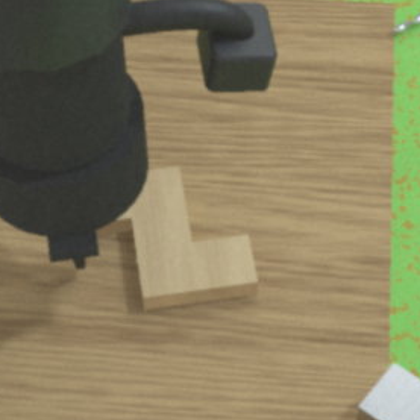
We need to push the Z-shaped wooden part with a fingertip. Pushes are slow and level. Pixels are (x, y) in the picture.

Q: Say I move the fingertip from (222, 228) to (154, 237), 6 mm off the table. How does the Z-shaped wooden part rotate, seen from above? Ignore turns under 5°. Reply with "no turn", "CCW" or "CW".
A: no turn
